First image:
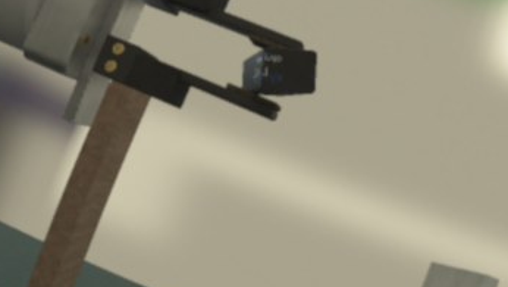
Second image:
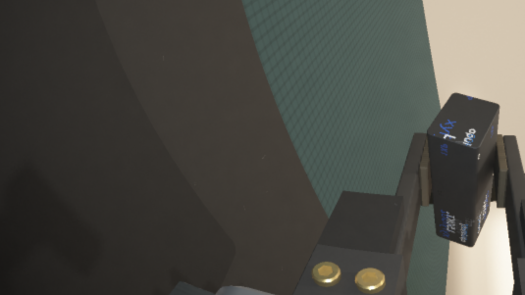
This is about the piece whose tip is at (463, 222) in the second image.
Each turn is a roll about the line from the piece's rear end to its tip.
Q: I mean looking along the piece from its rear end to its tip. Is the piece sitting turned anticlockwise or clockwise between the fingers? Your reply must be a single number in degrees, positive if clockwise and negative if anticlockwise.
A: 21

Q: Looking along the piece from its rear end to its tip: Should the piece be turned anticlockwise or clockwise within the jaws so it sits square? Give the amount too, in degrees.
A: 21 degrees anticlockwise

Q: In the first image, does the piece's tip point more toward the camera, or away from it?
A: toward

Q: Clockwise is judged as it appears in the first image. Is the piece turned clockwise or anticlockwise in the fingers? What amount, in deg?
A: 21 degrees anticlockwise

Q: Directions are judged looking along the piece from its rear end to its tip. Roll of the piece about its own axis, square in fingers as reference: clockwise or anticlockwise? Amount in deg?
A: 21 degrees clockwise
